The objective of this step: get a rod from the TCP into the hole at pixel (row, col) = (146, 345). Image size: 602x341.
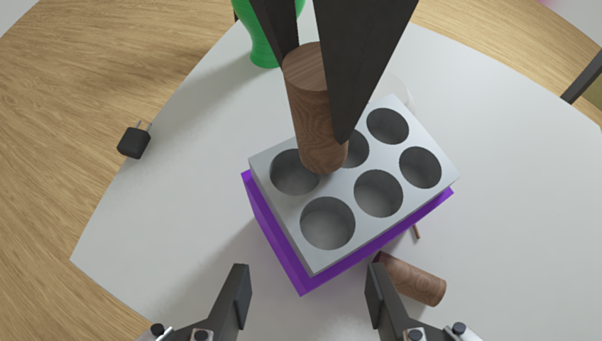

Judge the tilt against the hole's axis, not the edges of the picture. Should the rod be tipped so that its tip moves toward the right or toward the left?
Its tip should move toward the left.
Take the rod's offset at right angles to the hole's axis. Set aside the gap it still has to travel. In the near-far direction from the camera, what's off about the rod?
It's too near the camera.
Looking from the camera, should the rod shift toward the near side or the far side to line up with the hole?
Far side
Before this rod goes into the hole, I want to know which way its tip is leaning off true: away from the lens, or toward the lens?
Away from the lens
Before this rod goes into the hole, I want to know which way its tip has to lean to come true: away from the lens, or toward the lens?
Toward the lens
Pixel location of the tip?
(323, 152)
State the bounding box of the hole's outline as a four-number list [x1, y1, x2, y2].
[321, 126, 369, 168]
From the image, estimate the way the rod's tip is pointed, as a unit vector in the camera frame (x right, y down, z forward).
[0.09, 0.43, 0.90]
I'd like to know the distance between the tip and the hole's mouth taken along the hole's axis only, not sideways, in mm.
4
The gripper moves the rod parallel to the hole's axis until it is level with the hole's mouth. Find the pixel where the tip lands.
(322, 155)
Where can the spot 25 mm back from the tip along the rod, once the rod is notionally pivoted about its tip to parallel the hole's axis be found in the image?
(328, 130)
